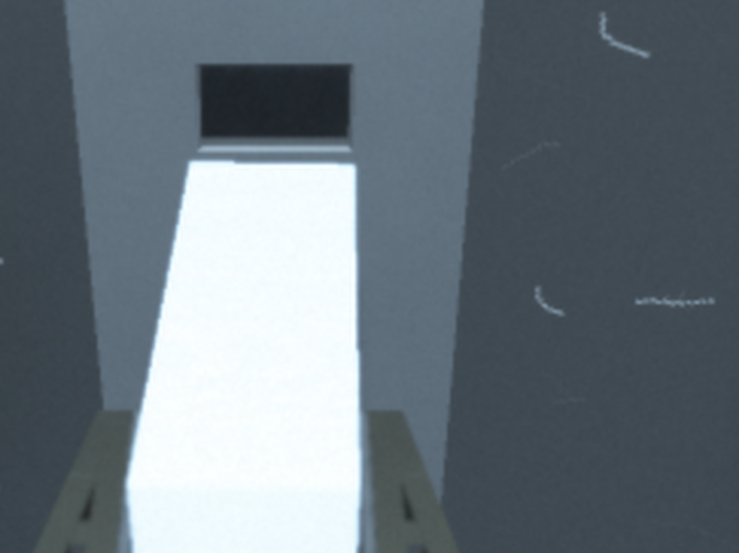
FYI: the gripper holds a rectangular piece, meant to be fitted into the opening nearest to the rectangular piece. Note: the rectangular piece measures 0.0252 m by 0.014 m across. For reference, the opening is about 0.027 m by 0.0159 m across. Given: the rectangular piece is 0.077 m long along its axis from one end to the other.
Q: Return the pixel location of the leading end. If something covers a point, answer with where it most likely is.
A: [272, 203]
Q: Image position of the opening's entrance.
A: [274, 108]
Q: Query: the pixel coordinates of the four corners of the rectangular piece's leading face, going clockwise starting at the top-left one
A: [190, 162], [353, 165], [351, 243], [194, 241]
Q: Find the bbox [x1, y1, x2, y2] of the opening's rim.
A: [198, 67, 350, 148]
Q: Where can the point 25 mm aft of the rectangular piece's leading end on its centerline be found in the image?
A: [265, 288]
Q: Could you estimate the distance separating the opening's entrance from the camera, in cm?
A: 25.6 cm
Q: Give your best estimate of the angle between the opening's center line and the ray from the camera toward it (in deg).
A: 24.7 deg
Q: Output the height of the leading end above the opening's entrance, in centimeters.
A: 3.89 cm
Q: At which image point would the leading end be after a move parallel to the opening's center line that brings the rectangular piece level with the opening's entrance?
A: [274, 99]
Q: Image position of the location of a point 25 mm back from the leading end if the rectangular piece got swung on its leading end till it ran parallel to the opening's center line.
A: [270, 288]
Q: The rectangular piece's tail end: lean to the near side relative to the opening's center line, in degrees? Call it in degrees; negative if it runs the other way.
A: 0.0
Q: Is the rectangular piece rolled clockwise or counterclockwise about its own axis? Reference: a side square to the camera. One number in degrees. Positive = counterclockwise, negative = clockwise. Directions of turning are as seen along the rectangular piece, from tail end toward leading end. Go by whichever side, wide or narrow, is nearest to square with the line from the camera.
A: 4.6
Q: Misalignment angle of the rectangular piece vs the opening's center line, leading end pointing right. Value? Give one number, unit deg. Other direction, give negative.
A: 1.8
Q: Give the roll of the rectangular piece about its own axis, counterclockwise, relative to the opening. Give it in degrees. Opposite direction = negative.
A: 0.0
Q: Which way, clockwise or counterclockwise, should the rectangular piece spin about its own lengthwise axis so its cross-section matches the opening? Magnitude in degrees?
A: 0.0 deg
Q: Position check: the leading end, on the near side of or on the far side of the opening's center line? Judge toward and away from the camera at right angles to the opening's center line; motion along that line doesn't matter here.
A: Near side
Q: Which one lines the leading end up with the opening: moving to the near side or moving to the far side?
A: Far side
